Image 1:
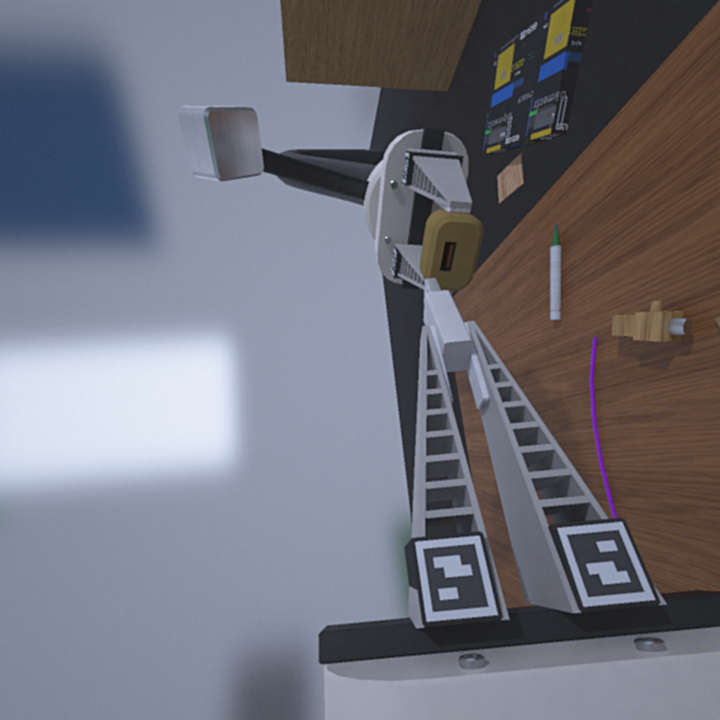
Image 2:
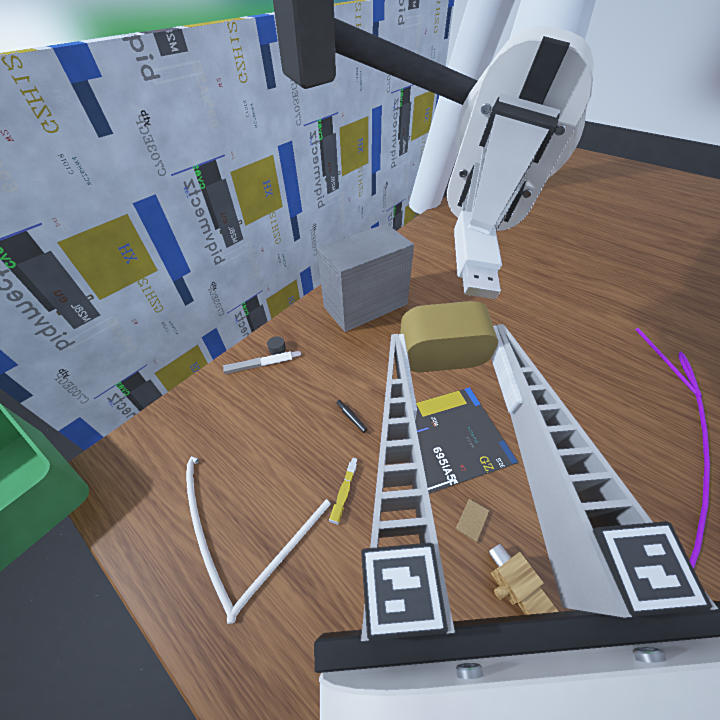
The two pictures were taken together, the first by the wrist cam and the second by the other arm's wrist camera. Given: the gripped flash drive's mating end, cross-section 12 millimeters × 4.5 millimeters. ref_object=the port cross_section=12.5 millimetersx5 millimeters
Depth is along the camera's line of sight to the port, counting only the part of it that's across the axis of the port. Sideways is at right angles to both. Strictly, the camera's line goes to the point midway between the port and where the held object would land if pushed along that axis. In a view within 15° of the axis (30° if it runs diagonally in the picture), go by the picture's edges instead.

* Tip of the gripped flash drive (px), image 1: (429, 290)
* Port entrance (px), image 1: (448, 256)
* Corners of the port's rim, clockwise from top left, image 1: (445, 241), (457, 242), (450, 271), (439, 270)
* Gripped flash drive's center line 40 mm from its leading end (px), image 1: (453, 349)
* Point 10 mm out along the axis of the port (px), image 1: (453, 263)
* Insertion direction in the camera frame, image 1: [-0.01, -0.52, 0.85]
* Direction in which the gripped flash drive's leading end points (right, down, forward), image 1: [-0.06, -0.67, 0.74]
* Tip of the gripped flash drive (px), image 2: (482, 293)
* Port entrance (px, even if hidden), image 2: (443, 314)
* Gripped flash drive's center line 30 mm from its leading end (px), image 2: (475, 242)
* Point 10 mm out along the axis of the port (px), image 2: (438, 294)
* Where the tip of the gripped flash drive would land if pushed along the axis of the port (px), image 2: (484, 300)
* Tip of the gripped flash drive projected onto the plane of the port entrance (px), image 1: (428, 287)
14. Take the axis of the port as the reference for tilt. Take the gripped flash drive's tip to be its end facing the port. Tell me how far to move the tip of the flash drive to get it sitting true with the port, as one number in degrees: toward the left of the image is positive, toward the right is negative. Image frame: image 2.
-8°
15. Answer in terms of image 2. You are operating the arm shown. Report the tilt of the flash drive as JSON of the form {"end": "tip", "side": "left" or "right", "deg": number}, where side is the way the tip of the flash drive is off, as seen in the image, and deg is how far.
{"end": "tip", "side": "left", "deg": 8}
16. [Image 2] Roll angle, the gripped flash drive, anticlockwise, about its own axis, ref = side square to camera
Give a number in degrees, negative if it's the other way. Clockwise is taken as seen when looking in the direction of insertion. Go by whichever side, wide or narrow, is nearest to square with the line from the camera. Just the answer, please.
27
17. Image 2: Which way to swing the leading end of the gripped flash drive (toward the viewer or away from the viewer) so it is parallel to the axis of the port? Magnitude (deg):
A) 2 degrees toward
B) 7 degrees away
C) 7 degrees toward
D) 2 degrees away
B
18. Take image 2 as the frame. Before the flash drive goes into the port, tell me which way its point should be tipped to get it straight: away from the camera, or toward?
Away
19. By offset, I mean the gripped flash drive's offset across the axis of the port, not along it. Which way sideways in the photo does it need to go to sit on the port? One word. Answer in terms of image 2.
left
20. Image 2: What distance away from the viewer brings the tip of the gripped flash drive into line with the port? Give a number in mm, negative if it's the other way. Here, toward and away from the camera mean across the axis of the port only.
0.5
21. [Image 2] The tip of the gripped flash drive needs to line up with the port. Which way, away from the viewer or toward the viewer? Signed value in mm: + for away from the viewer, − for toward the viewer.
0.5
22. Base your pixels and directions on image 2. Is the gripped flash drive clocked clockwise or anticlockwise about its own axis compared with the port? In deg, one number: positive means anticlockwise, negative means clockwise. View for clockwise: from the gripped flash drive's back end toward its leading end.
9
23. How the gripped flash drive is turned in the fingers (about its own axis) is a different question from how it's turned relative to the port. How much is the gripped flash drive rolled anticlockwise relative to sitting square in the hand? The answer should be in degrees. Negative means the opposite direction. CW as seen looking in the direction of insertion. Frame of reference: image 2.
0
